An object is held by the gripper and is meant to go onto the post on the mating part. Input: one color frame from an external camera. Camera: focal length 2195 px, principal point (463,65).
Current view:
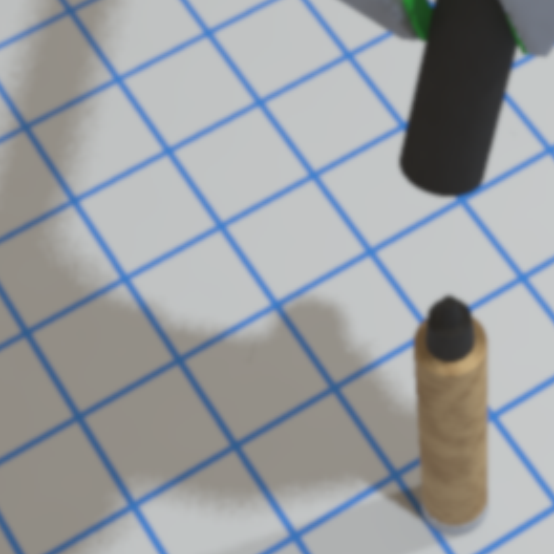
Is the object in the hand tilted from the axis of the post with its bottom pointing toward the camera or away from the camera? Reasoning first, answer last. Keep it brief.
Bottom at (441,168)
30 mm back along its center line: (475,25)
If it were straight, that would be at (437,61)
The difference has a component of 41.2 px away from the camera
At about 5.26 px/mm, that's 41.2 / 5.26 = 7.8 mm
Its back end leans asin(7.8 / 30) = 15° that way, so its bottom points toward the camera
Answer: Toward
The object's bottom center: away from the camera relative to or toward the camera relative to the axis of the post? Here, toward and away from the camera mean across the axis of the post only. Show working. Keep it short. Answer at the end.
Bottom at (441,168), post at (449,301)
Gap along the axis ≈ 47.5 mm
Pushed straight on, it lands at (446,312)
Its miss has a component of 10.7 px toward the camera
Scale that way ≈ 4.84 px/mm
Offset = 10.7 / 4.84 = 2.2 mm
Answer: Toward
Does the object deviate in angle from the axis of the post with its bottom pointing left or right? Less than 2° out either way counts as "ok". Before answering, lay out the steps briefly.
Bottom at (441,168)
30 mm back along its center line: (475,25)
If it were straight, that would be at (437,61)
The difference has a component of 39.7 px right
At about 6.52 px/mm, that's 39.7 / 6.52 = 6.1 mm
Its back end leans asin(6.1 / 30) = 12° that way, so its bottom points left
Answer: Left
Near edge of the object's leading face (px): (444,198)
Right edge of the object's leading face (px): (484,174)
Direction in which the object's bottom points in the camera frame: [-0.18, 0.77, 0.61]
